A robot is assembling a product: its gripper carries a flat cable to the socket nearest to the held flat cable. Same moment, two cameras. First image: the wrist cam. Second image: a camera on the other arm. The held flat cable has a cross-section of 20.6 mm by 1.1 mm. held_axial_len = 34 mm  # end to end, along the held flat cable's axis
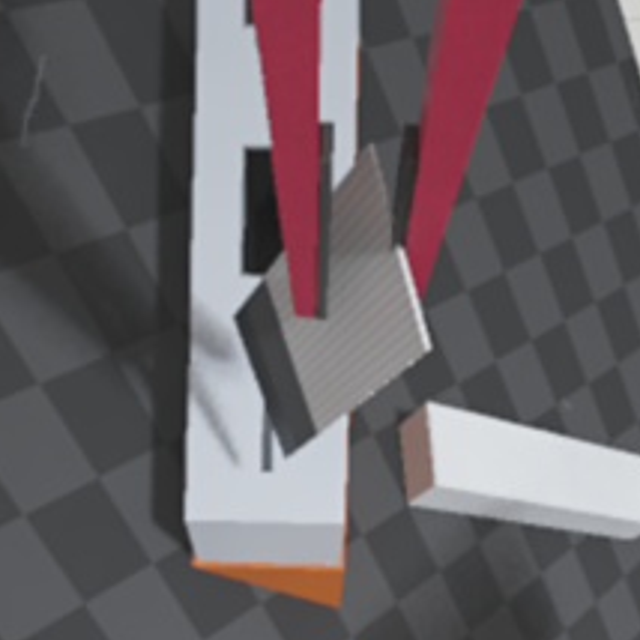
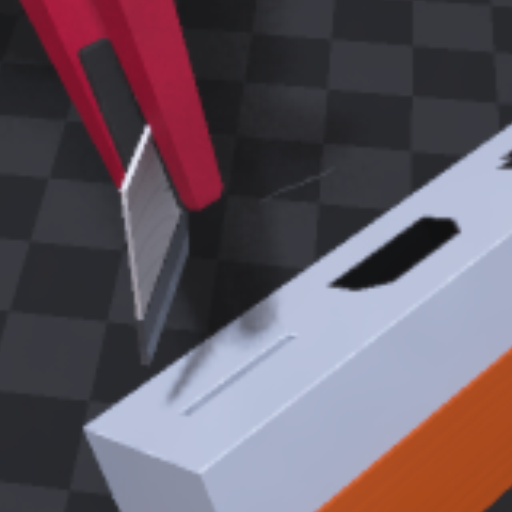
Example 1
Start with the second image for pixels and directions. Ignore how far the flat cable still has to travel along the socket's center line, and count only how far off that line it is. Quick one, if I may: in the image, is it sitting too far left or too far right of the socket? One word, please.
left

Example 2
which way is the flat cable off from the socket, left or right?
left

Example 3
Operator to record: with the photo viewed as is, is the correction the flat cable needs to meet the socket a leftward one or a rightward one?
Rightward

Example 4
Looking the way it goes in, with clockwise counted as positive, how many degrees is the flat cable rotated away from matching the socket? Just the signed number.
-30.6

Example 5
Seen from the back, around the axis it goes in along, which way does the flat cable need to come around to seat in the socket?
Clockwise

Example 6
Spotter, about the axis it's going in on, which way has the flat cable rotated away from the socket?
Counterclockwise

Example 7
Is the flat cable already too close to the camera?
Yes

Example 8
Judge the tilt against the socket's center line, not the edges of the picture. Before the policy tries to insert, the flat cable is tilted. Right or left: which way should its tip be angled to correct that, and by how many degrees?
Right, 10.6 degrees

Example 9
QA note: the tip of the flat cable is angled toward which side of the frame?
Left

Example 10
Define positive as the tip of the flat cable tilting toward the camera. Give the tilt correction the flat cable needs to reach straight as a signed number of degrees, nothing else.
31.2

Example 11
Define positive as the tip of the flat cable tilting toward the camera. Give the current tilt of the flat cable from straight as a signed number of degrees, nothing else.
-31.2

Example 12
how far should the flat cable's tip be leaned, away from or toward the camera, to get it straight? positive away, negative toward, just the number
-31.2°

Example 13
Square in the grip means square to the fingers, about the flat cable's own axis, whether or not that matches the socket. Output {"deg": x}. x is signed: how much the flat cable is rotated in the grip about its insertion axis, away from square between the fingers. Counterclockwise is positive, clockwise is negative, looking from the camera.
{"deg": 28.7}

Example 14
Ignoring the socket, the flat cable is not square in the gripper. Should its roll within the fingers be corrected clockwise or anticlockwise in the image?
Clockwise

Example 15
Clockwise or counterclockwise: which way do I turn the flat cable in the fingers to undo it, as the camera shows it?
clockwise
